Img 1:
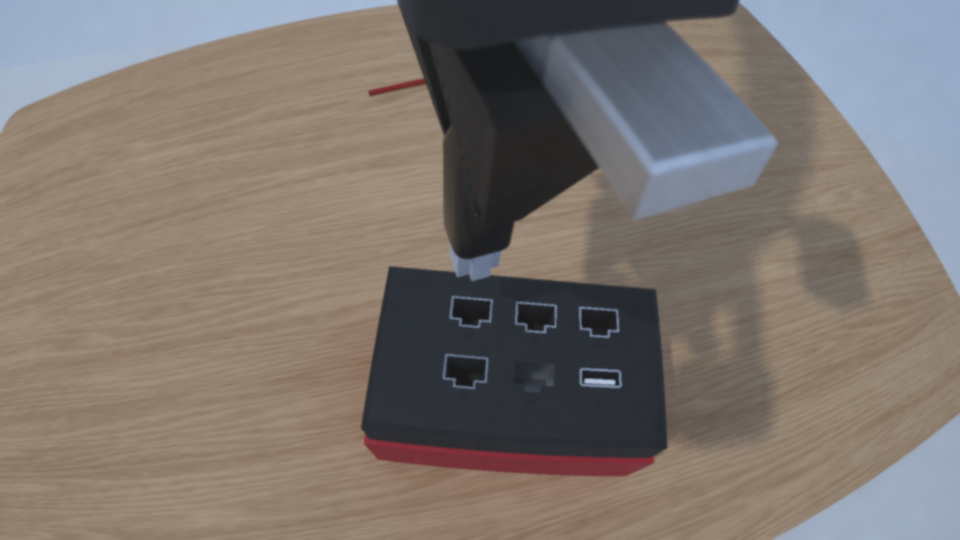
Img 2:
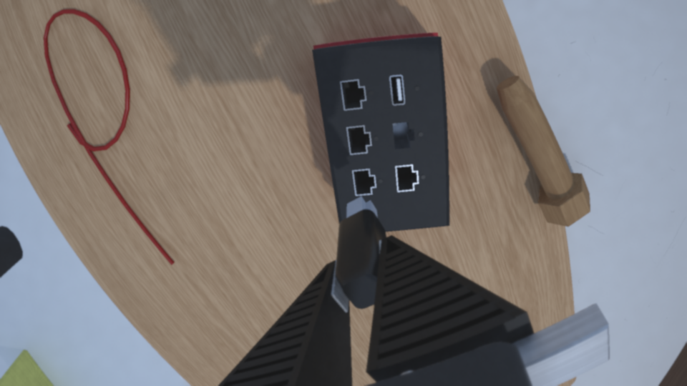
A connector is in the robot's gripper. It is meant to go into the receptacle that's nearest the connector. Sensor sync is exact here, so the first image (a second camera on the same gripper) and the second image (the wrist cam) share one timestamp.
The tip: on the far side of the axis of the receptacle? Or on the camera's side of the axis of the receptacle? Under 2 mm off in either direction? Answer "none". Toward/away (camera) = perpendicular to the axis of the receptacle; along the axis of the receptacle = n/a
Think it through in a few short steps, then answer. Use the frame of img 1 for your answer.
Img 1: tip at (474, 261), receptacle at (471, 309)
Img 2: tip at (361, 211), receptacle at (362, 182)
Let g be the gap along the axis, d the offset away from img 1's camera, and s the offset to the right in img 1
s ≈ 0.0 mm
In img 1 it looks 12.8 mm out along the axis: 0.44 g + 0.9 d = 12.8
In img 2 it looks 0.2 mm across the axis (right is positive): -0.98 d - 0.19 s = 0.2
Solving: g = 29.5 mm, d = -0.2 mm
=> none
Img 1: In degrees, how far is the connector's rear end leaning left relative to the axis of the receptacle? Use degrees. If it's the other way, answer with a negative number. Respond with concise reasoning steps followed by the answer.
Tip at (474, 261)
10 mm back along its center line: (475, 242)
If it were straight, that would be at (475, 240)
The difference has a component of 0.6 px right
At about 3.97 px/mm, that's 0.6 / 3.97 = 0.2 mm
Its rear end leans asin(0.2 / 10) = 1° that way, so its tip points left
=> -1
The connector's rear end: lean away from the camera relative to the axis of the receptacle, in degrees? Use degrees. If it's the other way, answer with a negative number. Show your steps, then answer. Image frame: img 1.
If it were straight, the connector would be seen about 32° from end-on
It's seen about 29° from end-on
Its rear end leans 32 - 29 = 3° towards the camera, so its tip points away from the camera
=> -3
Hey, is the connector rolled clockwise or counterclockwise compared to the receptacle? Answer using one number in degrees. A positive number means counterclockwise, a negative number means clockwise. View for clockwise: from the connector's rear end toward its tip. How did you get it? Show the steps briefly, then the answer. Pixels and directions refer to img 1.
Across its tip, its midline runs from (453, 267) to (494, 256)
Matched to the receptacle, that would run from (452, 259) to (495, 263)
So it's rolled about 23° counterclockwise
=> +23
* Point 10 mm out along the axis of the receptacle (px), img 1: (472, 294)
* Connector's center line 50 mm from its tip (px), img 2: (365, 290)
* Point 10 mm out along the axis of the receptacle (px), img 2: (362, 191)
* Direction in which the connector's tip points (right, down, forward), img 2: [0.02, -0.40, 0.92]
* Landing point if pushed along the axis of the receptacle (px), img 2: (362, 182)
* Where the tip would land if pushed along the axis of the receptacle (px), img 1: (471, 309)
